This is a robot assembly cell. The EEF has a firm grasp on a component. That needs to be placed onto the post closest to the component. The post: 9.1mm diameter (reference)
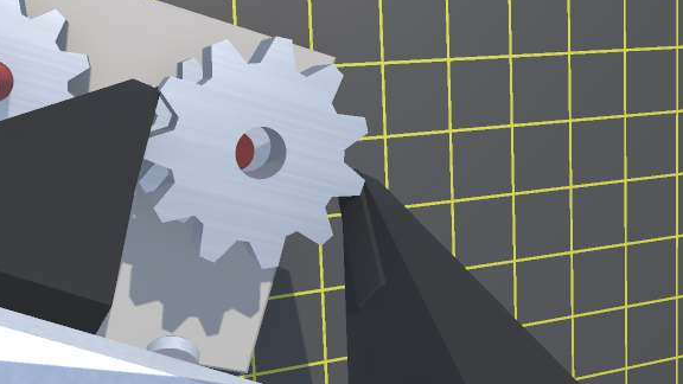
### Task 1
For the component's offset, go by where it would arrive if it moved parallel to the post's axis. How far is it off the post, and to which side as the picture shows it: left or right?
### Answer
0.7 mm to the right
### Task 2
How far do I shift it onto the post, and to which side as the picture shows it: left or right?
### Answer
0.7 mm to the left
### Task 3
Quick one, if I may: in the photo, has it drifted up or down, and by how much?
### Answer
Up, 2.1 mm
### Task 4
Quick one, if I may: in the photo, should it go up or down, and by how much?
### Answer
Down, 2.1 mm
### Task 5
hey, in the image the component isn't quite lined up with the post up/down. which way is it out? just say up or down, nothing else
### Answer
up
